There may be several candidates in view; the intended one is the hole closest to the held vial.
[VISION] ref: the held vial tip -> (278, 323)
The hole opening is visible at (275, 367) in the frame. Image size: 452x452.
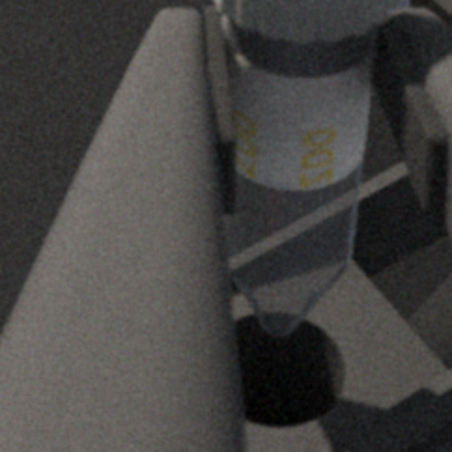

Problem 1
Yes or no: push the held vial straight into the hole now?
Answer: Yes. It's lined up and straight, so push it straight in.

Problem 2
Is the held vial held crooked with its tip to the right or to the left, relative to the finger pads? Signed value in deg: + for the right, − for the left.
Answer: 0.1
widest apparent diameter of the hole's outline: 142 px
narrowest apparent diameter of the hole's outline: 115 px
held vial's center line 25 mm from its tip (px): (286, 206)
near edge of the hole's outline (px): (270, 427)
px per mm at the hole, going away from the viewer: 5.2
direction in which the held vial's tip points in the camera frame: [0.00, 0.82, 0.57]

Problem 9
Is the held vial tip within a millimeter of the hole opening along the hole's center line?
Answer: no
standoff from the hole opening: 11.0 mm
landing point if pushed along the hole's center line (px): (275, 369)
